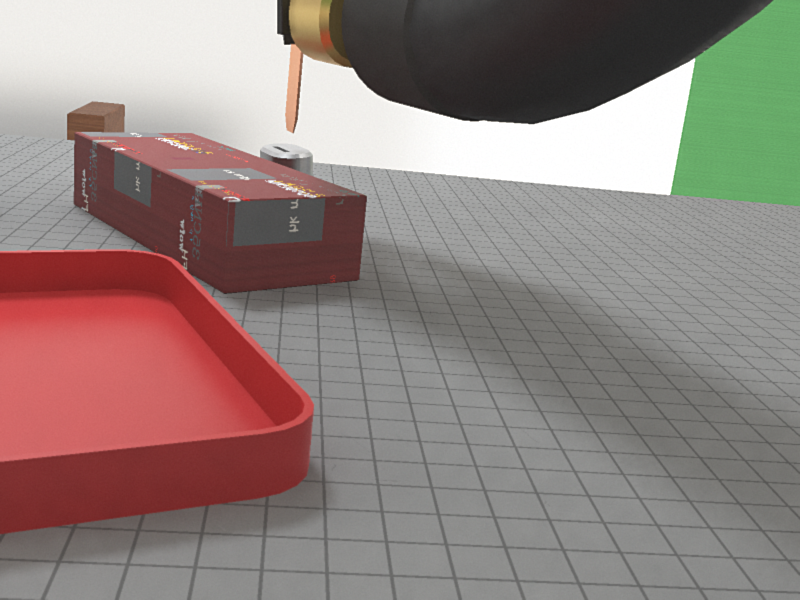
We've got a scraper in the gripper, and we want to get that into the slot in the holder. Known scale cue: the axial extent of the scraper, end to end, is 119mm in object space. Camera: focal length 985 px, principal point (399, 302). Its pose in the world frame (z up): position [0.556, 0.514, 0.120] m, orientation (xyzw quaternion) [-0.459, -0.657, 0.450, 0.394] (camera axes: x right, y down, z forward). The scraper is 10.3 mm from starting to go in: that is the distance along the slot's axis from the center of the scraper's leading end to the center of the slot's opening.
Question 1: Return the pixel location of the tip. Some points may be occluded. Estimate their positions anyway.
(290, 131)
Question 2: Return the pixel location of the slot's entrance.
(281, 149)
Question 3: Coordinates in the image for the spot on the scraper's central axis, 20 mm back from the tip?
(293, 94)
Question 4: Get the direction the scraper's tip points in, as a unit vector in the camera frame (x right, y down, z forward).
[-0.12, 0.95, 0.29]
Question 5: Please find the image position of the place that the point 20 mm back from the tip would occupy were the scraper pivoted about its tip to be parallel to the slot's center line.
(289, 94)
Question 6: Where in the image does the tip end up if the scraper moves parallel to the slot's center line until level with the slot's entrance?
(290, 150)
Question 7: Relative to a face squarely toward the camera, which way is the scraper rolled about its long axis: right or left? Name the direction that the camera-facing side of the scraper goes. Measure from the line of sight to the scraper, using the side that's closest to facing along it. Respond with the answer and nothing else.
right
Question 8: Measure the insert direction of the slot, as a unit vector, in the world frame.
[-0.06, 0.06, -1.00]
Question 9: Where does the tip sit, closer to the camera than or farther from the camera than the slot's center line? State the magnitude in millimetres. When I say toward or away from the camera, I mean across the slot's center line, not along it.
Can't tell exactly from this view: somewhere between 8 mm closer and 6 mm farther. A closer look or another angle would help.
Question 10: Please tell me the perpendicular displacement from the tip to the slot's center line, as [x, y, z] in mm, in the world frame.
[-1.6, -6.0, -0.3]
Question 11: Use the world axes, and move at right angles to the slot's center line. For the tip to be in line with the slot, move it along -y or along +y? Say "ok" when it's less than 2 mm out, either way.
-y
